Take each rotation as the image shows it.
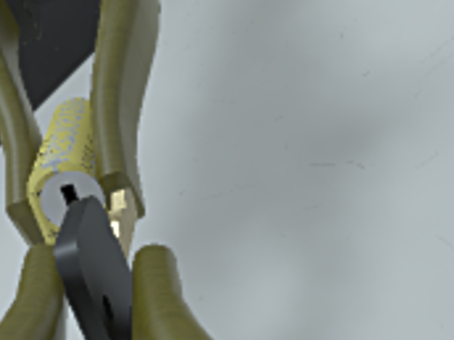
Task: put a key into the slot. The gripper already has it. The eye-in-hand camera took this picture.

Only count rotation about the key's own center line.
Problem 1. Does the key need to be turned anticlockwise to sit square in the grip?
No
